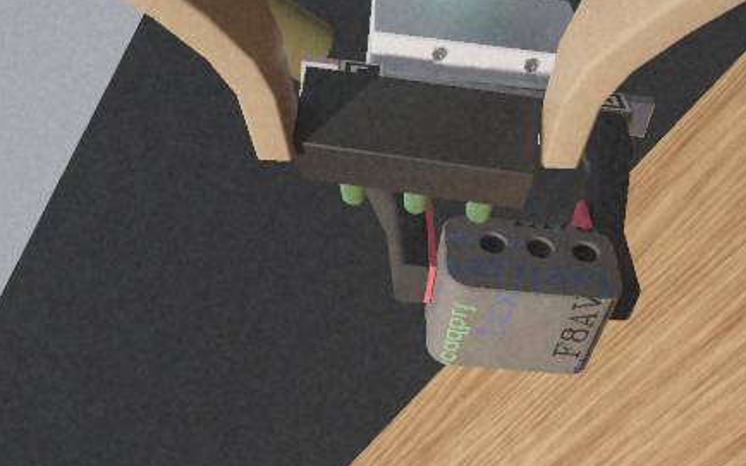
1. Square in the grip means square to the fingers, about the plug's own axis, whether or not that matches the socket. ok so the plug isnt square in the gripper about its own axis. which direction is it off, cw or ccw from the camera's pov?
cw
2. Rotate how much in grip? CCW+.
+7°
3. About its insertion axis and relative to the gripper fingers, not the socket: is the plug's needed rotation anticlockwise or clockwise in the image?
anticlockwise
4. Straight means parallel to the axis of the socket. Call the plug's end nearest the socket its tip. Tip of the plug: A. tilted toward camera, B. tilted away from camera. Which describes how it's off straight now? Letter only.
B
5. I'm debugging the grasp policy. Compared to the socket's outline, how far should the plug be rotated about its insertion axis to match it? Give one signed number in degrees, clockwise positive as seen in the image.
-7°
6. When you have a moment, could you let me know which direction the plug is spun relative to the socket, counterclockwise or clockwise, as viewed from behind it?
Clockwise
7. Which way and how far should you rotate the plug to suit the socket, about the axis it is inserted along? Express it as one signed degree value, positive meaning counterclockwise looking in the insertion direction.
+7°
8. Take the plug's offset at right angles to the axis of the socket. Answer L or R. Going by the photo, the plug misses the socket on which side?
L
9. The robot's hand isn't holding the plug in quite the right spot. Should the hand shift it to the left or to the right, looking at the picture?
It should shift it to the right.
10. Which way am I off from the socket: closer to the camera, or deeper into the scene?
Closer to the camera.
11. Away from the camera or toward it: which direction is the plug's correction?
Away from the camera.
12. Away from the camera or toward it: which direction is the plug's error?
Toward the camera.
